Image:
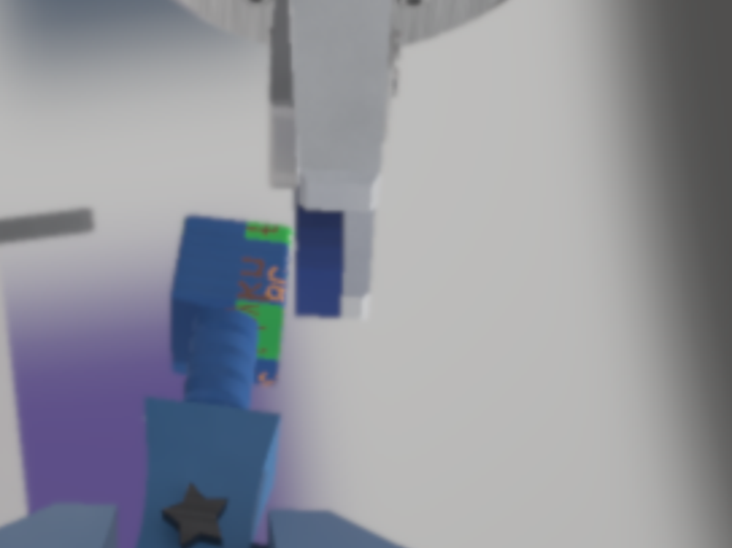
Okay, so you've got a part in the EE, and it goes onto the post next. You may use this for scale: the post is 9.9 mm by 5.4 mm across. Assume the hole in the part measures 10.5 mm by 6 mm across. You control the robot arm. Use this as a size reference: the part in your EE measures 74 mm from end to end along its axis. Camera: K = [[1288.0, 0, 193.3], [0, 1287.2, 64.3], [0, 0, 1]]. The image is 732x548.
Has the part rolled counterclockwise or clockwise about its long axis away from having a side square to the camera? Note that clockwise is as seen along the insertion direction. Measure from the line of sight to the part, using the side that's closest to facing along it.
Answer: Counterclockwise
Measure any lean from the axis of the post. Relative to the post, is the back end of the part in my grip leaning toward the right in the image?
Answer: No
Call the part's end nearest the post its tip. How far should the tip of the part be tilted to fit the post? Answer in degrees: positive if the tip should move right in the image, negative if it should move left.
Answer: -3°
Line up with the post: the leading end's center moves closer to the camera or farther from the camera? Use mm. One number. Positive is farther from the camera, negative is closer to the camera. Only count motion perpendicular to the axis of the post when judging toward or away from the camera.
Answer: 10.0
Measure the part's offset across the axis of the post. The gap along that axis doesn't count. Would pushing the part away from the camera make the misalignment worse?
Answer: No
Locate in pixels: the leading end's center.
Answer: (236, 261)
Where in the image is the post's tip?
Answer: (318, 294)
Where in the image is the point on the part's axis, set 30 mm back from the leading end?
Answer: (197, 537)
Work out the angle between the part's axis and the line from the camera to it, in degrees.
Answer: 56°
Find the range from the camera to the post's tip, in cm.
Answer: 14.8 cm
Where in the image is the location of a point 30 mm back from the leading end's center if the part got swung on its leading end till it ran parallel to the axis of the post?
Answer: (217, 539)
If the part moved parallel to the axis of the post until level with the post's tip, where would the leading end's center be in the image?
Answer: (238, 238)
